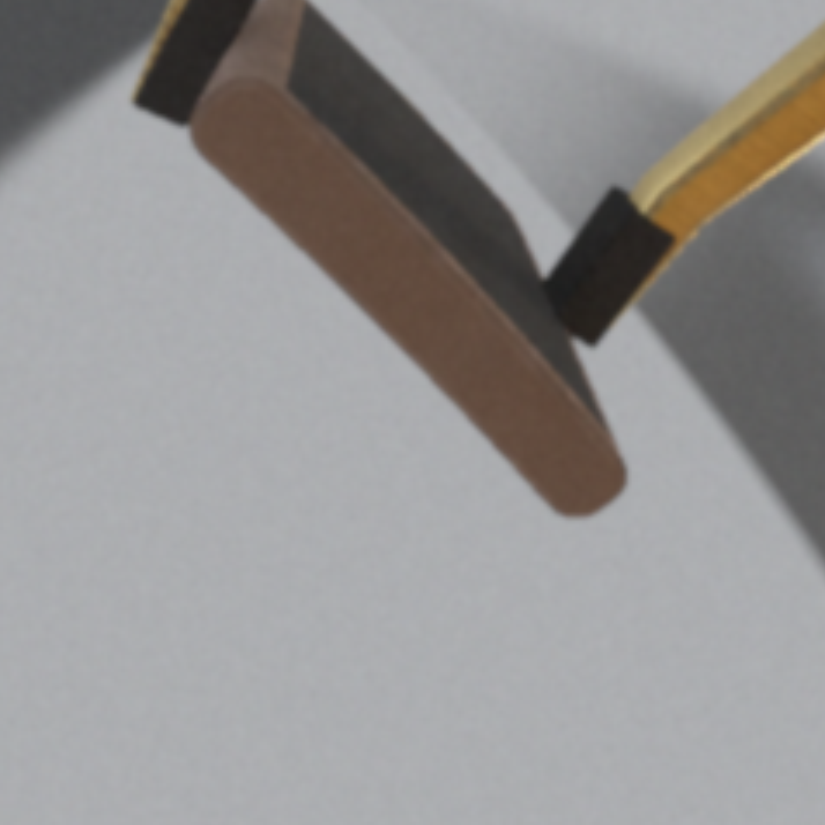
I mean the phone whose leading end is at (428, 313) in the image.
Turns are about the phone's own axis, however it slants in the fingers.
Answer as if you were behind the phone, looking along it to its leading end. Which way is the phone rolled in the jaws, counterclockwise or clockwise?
Counterclockwise

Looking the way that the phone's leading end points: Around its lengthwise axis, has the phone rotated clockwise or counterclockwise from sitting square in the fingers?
Counterclockwise

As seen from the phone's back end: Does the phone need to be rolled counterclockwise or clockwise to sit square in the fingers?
Clockwise
